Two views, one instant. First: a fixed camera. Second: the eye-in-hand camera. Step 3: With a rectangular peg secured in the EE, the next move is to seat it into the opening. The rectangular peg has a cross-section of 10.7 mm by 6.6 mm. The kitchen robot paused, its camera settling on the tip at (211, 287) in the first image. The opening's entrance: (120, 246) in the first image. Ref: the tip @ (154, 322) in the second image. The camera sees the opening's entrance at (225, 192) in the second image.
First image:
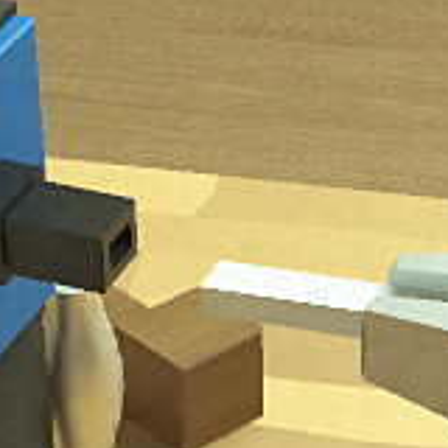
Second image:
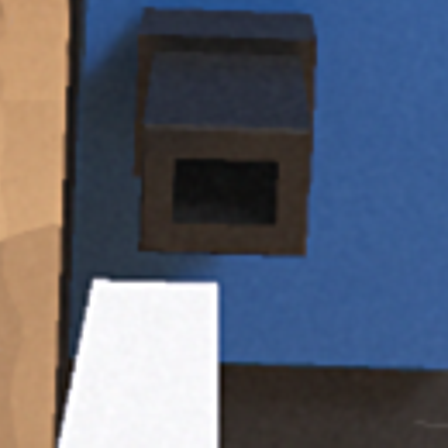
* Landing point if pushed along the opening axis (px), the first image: (108, 265)
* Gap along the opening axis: 23.5 mm

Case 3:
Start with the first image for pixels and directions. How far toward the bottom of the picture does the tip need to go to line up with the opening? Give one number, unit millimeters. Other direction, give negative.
-4.2

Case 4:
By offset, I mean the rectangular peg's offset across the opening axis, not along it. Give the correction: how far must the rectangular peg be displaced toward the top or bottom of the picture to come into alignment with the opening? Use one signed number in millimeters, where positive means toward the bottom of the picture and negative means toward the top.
-4.2 mm

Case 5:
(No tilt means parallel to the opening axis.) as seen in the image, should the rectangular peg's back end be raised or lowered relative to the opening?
it should be lowered.

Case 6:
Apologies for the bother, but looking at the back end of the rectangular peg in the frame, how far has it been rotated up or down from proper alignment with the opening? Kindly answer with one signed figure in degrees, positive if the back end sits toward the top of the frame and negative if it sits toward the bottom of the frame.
+3°

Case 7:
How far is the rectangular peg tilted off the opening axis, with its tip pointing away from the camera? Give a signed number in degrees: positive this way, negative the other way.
2

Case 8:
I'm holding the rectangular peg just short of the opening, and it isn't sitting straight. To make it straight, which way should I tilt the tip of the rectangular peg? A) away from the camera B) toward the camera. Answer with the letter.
B

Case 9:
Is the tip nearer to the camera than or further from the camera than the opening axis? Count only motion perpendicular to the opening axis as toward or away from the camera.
Nearer

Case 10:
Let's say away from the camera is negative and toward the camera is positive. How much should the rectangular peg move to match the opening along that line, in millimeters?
-4.5 mm
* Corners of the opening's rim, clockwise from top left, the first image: (130, 220), (131, 248), (110, 273), (108, 245)
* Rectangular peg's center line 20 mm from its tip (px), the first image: (301, 300)
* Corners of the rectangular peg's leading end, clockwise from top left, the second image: (93, 281), (217, 284), (214, 363), (90, 359)
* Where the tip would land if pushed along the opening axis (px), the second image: (166, 199)
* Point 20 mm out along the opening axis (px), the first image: (207, 265)
